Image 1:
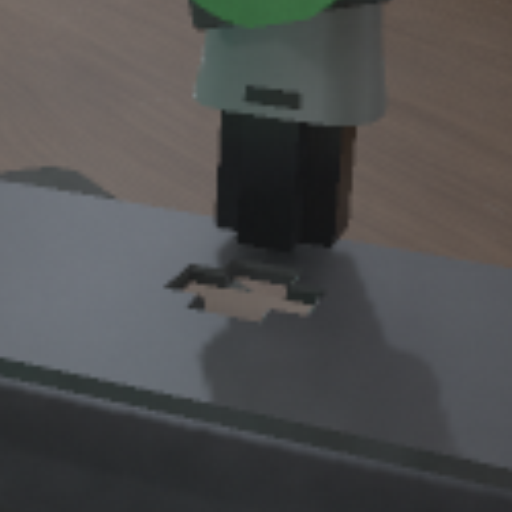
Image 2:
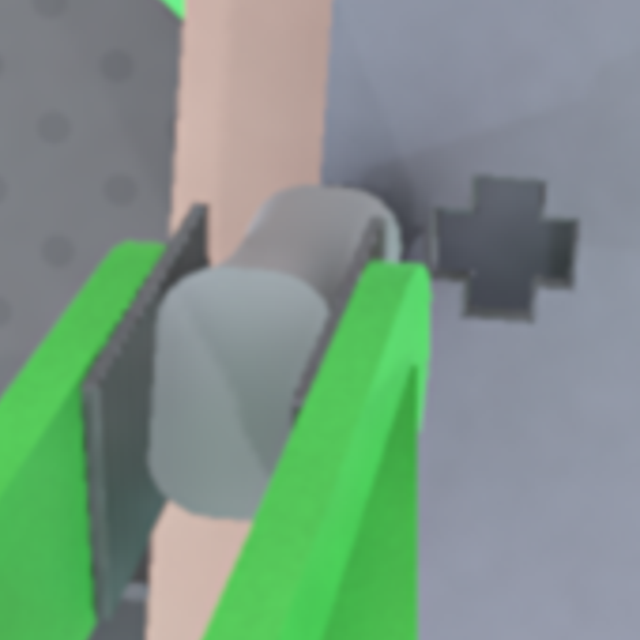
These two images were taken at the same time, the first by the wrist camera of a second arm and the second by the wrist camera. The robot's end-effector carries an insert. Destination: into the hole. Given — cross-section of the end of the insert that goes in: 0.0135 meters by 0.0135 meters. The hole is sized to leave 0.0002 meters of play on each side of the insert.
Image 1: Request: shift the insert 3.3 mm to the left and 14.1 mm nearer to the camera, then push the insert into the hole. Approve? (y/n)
Yes. It's already straight, so go ahead.
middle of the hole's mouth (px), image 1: (246, 288)
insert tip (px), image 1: (281, 230)
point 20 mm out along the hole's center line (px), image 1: (258, 100)
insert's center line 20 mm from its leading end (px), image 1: (293, 55)
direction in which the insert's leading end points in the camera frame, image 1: [-0.04, 0.97, 0.23]
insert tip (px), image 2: (356, 249)
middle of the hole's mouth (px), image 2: (503, 249)
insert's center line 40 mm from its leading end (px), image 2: (245, 390)
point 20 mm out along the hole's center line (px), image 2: (473, 310)
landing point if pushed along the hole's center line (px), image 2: (359, 245)
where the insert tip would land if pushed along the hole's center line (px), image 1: (280, 242)
